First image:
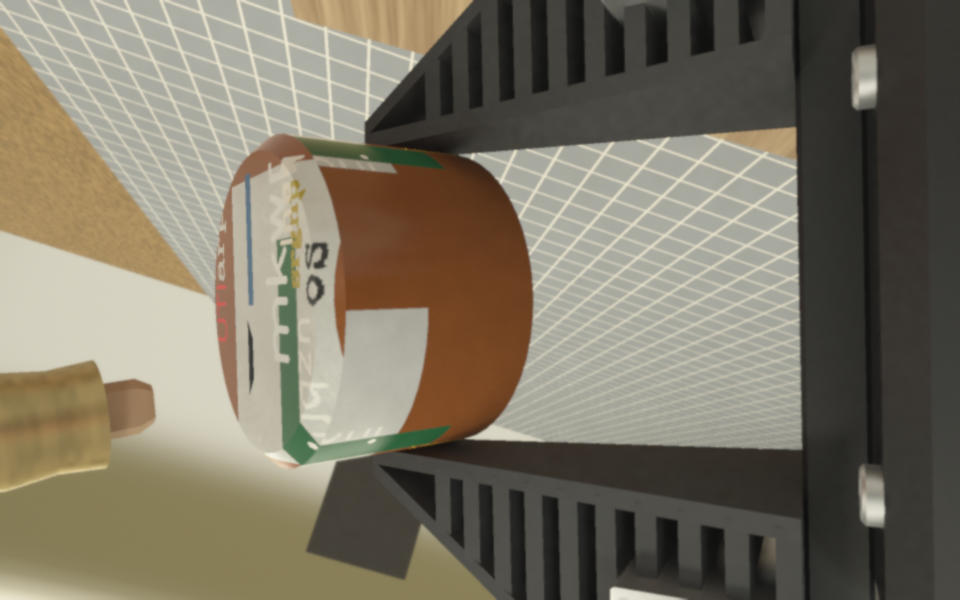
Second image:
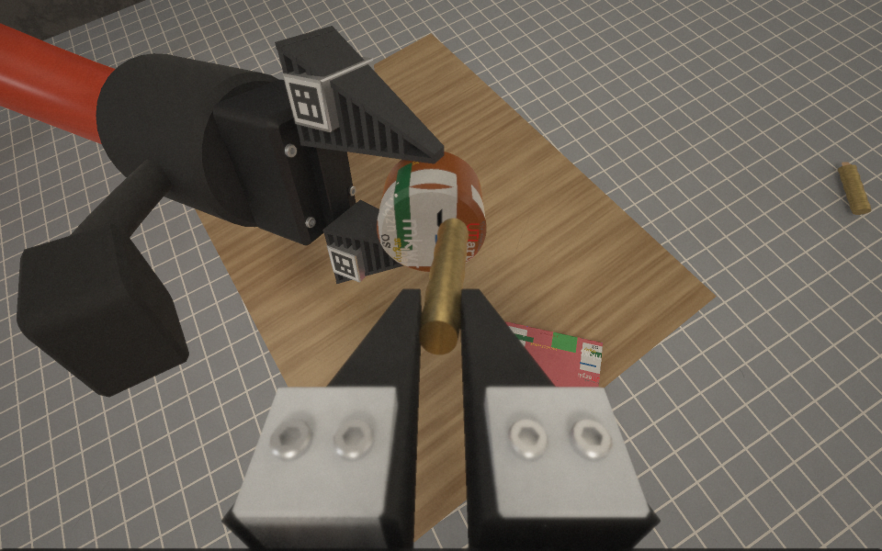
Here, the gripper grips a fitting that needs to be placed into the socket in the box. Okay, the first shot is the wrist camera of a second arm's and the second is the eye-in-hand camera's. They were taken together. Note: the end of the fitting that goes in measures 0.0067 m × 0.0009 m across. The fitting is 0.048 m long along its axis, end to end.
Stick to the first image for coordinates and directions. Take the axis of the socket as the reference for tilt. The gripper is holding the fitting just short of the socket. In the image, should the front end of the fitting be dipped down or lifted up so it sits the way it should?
down
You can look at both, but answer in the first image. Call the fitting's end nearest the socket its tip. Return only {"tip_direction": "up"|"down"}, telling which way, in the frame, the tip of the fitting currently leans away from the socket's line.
{"tip_direction": "up"}
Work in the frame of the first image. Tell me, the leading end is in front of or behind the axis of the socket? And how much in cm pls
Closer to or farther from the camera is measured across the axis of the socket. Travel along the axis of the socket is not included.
0.53 cm behind
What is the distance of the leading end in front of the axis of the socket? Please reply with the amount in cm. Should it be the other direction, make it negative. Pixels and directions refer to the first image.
-0.53
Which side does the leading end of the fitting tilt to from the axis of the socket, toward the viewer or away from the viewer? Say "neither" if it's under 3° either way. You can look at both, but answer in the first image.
away
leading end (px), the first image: (153,403)
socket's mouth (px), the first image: (251,358)
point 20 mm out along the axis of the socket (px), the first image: (62,371)
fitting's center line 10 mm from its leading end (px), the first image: (58,421)
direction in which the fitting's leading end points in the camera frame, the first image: [0.74, -0.10, 0.67]
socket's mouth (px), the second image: (439,219)
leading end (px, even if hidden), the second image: (454,225)
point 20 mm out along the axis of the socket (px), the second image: (439,257)
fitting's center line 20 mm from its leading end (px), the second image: (448,262)
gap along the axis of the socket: 1.02 cm
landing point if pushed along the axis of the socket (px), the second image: (453,207)
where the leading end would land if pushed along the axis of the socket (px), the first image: (240,394)
